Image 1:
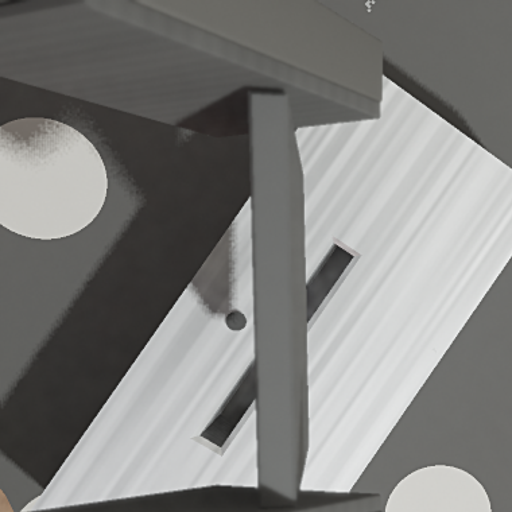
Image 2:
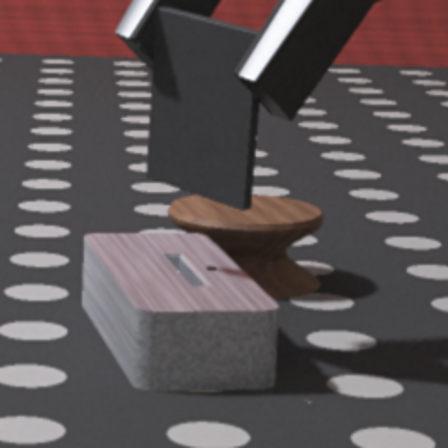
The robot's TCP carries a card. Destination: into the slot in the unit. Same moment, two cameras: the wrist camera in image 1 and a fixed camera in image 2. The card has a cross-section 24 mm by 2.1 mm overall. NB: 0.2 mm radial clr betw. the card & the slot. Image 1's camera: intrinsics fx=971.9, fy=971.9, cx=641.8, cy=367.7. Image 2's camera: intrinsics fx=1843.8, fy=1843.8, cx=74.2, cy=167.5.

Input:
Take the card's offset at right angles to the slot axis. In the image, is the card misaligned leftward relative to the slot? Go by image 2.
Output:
No
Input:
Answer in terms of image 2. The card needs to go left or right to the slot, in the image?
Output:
Left
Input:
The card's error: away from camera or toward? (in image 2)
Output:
Toward the camera.
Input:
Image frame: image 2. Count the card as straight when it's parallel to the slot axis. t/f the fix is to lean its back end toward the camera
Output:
false
